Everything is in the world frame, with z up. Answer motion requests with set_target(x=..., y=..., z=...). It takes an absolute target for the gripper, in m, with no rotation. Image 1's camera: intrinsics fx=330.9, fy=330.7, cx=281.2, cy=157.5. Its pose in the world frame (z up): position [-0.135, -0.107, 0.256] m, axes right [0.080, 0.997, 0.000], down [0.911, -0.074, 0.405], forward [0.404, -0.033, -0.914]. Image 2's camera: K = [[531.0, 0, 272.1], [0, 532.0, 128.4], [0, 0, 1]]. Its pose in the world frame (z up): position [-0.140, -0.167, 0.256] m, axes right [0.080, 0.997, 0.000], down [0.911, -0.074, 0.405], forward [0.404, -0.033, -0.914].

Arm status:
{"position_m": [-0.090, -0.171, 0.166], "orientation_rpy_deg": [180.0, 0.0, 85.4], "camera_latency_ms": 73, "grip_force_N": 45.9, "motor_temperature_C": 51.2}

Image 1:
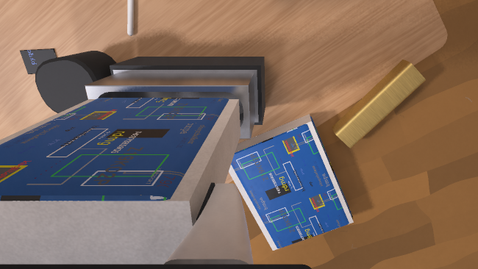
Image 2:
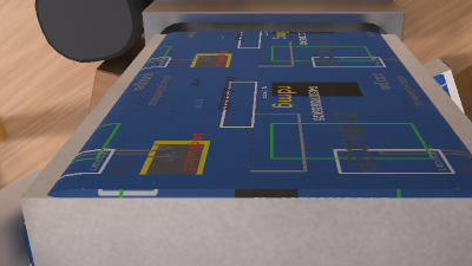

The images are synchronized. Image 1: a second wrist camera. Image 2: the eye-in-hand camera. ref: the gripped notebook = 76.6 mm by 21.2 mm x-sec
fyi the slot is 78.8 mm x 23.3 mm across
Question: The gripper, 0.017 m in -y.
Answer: set_target(x=-0.090, y=-0.188, z=0.166)
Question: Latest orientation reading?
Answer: [180.0, 0.0, 85.4]
